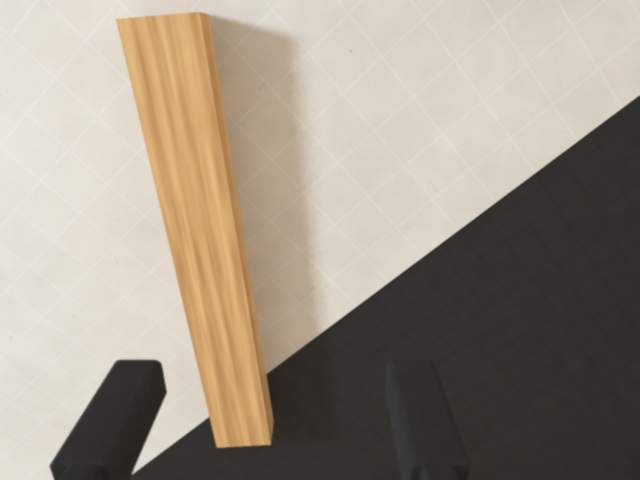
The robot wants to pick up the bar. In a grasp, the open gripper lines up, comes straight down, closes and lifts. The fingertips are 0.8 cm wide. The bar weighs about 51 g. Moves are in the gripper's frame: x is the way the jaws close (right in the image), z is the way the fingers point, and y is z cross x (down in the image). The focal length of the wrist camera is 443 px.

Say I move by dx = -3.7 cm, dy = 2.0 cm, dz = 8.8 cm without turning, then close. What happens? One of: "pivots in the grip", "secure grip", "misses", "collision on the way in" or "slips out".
secure grip

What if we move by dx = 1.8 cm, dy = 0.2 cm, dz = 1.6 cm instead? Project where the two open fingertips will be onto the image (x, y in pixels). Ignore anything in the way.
(254, 340) and (445, 339)

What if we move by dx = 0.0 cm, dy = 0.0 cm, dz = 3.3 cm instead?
(200, 300) and (370, 300)
